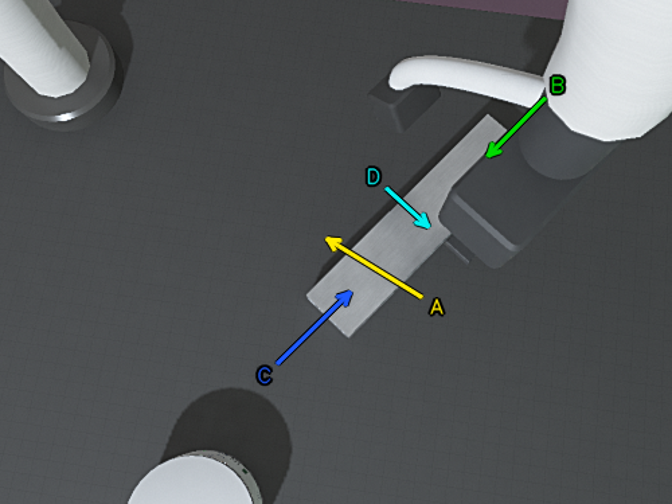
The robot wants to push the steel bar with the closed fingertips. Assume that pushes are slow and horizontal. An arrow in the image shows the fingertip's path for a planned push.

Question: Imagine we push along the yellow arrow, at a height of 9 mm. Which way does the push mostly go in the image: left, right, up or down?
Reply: left

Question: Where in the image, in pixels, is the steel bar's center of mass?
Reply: [419, 224]

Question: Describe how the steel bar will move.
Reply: It slides, and turns clockwise by about 35° (seen from above).
